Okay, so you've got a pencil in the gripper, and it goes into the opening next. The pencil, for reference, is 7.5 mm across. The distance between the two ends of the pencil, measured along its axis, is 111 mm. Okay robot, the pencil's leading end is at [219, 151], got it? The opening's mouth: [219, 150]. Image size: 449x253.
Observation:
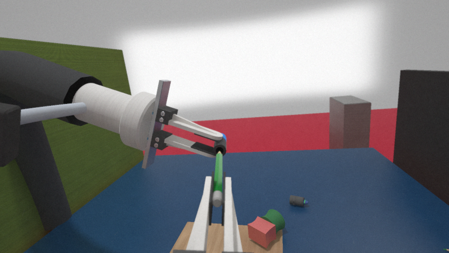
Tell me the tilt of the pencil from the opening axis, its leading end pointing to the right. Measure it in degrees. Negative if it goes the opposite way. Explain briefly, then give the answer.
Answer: Leading end at [219, 151]
50 mm back along its center line: [218, 168]
If it were straight, that would be at [218, 168]
The difference has a component of 0.7 px to the right
At about 1.07 px/mm, that's 0.7 / 1.07 = 0.7 mm
Its back end leans asin(0.7 / 50) = 1° that way, so its leading end points to the left
So: -1

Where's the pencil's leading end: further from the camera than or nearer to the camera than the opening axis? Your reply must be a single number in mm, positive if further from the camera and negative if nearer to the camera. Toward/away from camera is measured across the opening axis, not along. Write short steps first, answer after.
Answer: Leading end at [219, 151], opening at [219, 150]
Gap along the axis ≈ 2.5 mm
Pushed straight in, it lands at [219, 150]
Its miss has a component of 0.3 px nearer to the camera
Scale that way ≈ 0.82 px/mm
Offset = 0.3 / 0.82 = 0.4 mm
So: -0.4

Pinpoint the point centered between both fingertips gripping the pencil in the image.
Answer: [218, 182]

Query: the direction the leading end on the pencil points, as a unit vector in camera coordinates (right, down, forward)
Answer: [-0.01, -0.21, 0.98]
